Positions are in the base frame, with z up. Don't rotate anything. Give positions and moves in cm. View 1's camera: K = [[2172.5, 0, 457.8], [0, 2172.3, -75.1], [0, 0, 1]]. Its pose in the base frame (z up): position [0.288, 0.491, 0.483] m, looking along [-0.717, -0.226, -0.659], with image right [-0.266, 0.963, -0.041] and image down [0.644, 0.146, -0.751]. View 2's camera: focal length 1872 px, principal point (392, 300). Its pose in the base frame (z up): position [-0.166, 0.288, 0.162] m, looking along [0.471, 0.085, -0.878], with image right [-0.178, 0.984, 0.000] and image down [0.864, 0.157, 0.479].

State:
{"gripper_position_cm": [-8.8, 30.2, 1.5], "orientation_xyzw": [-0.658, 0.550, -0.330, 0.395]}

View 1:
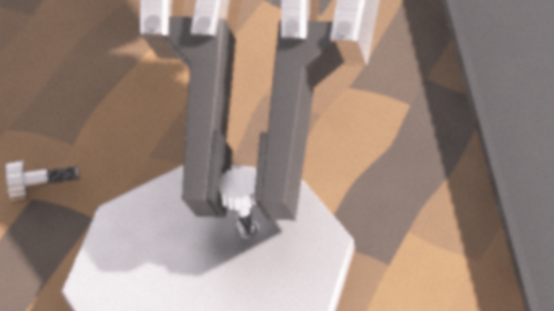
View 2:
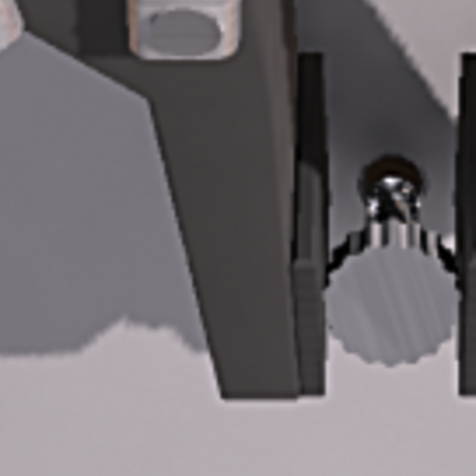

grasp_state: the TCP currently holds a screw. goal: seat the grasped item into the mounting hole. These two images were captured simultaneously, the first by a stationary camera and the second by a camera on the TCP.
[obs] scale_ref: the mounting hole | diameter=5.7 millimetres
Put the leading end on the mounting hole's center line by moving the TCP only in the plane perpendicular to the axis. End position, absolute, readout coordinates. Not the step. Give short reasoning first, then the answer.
Now at [-8.8, 30.2, 1.5]
Move by [-0.2, 0.0, 0.0]
x: -8.8 - 0.2 = -9.0
y: 30.2 + 0.0 = 30.2
z: 1.5 + 0.0 = 1.5
So: [-9.0, 30.2, 1.5]
